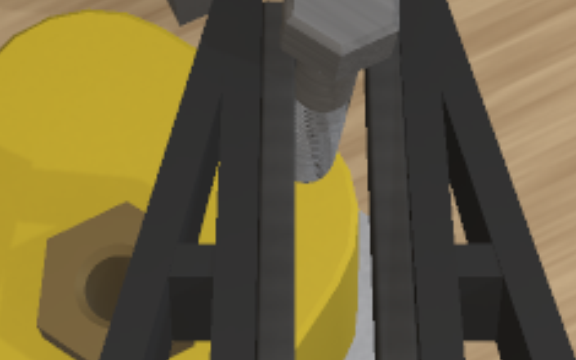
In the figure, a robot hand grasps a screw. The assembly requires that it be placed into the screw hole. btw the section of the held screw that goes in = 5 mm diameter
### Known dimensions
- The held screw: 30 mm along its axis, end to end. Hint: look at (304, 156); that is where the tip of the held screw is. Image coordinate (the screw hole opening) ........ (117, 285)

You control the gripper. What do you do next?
Tilt the screw's rear end 7° left, pivoting on its bottom. Shift the screw 17.6 mm left and 3.5 mm to the near side. Then guide it straight in.
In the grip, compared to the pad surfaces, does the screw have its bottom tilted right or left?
Left
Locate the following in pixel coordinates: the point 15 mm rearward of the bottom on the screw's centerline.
(322, 82)
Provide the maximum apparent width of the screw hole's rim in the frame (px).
69 px
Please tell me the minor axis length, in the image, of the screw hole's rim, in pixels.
65 px
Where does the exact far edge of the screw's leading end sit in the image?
(297, 129)
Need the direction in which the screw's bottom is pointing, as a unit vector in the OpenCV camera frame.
[-0.09, 0.49, 0.87]
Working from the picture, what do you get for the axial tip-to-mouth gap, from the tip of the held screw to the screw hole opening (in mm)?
11.5 mm
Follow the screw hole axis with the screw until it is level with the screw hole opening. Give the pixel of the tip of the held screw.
(307, 200)
